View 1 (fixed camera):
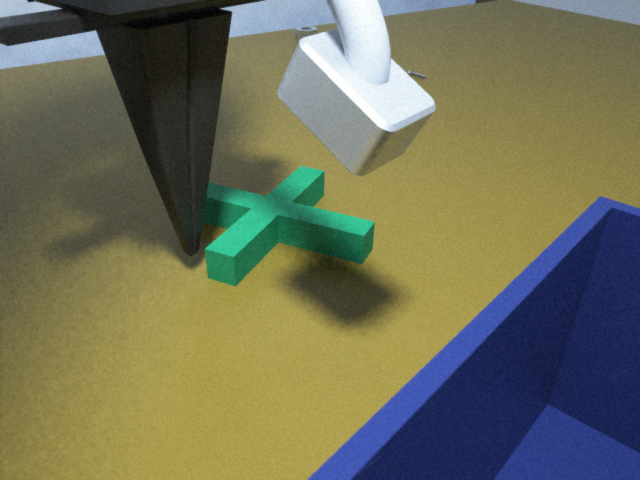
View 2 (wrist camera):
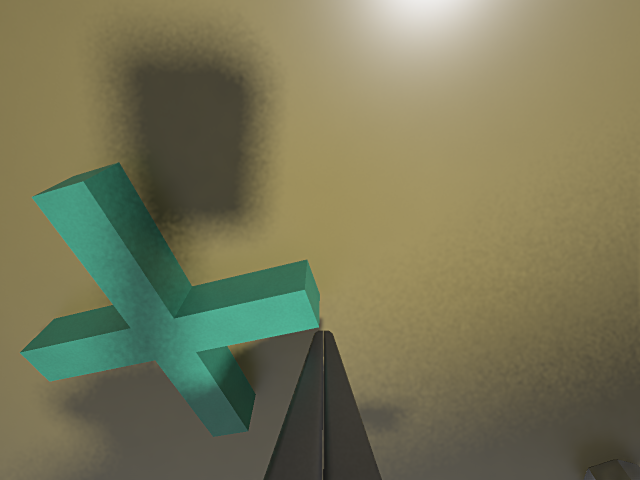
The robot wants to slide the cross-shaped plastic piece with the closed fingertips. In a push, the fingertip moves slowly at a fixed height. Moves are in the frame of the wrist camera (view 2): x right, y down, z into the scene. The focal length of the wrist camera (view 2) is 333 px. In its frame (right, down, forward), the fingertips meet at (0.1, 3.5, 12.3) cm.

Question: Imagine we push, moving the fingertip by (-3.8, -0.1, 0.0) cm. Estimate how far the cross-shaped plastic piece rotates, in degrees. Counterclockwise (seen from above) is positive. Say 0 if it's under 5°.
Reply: 6

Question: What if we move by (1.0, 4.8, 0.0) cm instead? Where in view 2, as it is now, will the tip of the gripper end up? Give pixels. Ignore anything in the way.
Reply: (349, 463)
